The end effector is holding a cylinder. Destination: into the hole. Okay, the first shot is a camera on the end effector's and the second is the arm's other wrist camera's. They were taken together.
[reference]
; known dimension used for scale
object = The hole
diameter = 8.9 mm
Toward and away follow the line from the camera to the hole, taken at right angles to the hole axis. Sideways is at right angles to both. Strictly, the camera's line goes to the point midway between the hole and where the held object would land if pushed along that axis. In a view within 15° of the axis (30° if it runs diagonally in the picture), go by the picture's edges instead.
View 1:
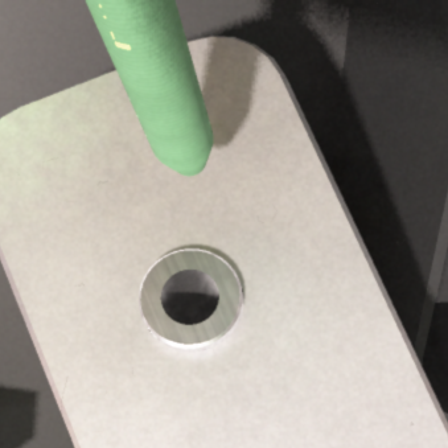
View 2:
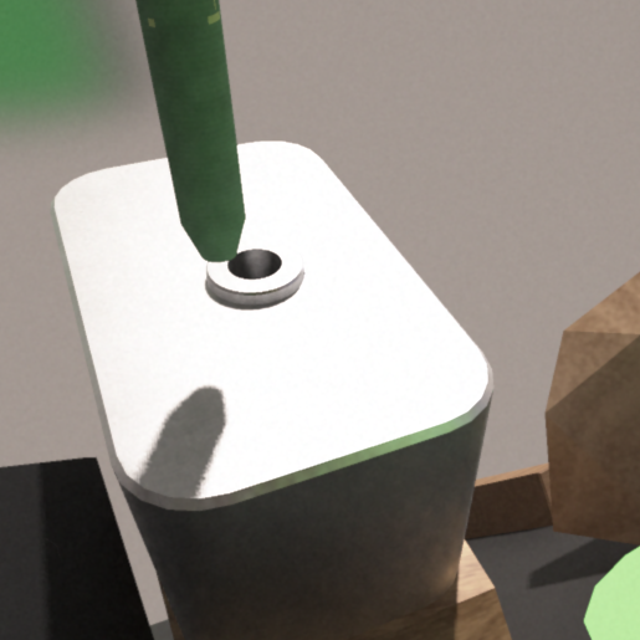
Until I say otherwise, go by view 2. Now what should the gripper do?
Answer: Move the cylinder 5 mm right and 14 mm farther from the camera. Then guide it straight in.
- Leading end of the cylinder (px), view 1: (189, 159)
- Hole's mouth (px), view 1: (190, 297)
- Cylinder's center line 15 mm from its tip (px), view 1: (164, 91)
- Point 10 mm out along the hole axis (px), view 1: (176, 269)
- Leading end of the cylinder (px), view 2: (218, 253)
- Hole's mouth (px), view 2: (254, 263)
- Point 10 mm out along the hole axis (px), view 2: (247, 207)
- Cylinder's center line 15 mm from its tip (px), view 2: (200, 140)
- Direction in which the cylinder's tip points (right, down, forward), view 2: [-0.02, 0.70, 0.71]
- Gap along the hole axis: 12 mm
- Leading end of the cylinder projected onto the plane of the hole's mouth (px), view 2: (231, 323)
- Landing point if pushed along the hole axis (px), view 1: (203, 203)
